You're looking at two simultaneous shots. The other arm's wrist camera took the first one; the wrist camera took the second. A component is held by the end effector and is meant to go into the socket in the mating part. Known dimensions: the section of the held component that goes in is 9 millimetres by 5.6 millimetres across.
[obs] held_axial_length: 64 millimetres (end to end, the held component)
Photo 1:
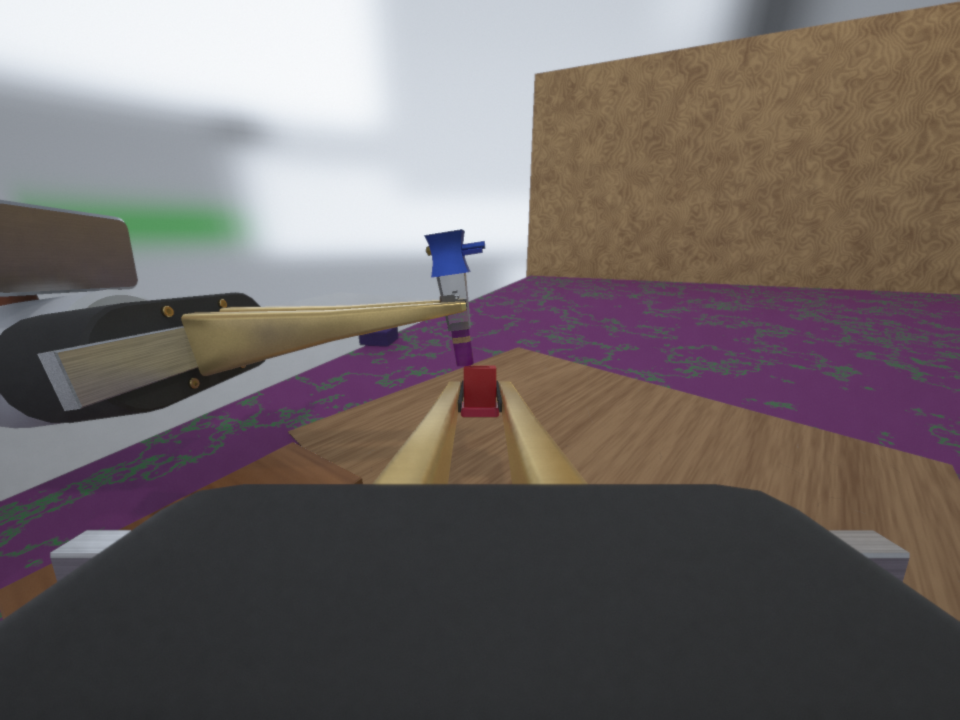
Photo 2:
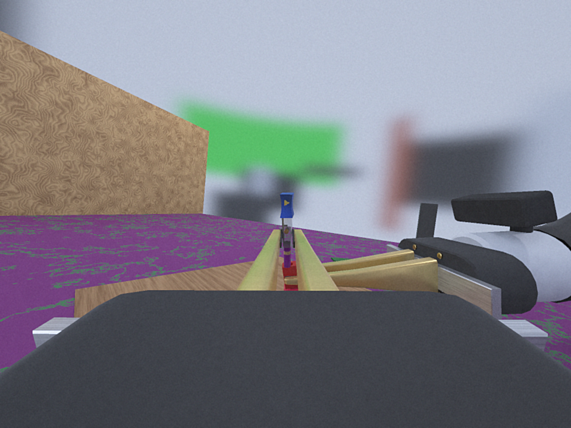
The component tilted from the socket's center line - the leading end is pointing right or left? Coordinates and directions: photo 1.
right

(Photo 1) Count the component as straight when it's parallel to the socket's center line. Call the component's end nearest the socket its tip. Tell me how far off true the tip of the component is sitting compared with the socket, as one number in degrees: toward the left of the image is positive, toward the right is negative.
-8°

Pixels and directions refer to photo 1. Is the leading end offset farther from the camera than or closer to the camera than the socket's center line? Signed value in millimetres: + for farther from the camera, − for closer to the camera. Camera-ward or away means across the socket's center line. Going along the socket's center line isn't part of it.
1.5

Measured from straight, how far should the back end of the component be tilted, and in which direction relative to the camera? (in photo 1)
9°, away from the camera

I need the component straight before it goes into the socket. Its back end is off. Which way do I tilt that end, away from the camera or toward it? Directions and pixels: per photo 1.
Away from the camera.

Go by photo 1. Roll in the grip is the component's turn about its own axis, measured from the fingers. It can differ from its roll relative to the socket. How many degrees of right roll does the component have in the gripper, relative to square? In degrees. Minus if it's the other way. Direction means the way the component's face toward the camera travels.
-6

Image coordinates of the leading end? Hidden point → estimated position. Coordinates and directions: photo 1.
(465, 364)

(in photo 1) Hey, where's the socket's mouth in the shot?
(480, 366)

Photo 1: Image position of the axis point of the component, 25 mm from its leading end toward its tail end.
(457, 316)

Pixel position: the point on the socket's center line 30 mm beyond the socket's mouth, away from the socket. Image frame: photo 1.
(480, 306)

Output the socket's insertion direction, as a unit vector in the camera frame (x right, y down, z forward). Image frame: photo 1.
[0.00, 1.00, 0.10]

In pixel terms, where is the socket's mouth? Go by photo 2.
(289, 264)

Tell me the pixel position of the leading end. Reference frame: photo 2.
(287, 265)

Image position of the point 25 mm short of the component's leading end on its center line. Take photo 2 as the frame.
(287, 238)

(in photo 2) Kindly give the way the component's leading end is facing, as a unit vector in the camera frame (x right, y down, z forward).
[0.00, 0.98, 0.19]

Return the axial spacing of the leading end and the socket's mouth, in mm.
0.9

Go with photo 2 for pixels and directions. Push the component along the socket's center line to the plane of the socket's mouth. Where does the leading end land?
(287, 266)

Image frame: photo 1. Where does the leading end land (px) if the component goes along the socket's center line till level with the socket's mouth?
(465, 366)

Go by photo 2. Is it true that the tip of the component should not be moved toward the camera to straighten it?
No
